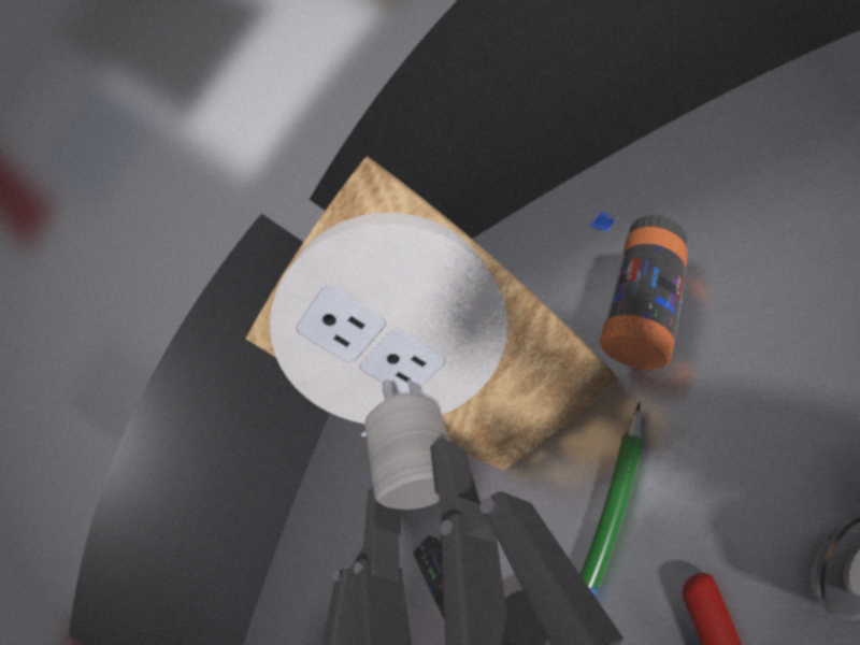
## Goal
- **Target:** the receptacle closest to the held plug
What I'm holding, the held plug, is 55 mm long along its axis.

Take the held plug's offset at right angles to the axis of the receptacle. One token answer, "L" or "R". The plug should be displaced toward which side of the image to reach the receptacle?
R
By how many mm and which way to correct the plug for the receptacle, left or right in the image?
3 mm right
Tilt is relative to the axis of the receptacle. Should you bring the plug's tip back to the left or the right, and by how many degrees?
The right, 7°
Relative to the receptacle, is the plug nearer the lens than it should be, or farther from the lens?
Farther
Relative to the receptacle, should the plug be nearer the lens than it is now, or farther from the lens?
Nearer
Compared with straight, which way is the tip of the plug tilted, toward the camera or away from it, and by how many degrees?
Toward the camera, 9°
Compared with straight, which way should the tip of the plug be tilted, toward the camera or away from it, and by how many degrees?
Away from the camera, 9°
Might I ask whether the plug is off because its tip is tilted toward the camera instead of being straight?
Yes
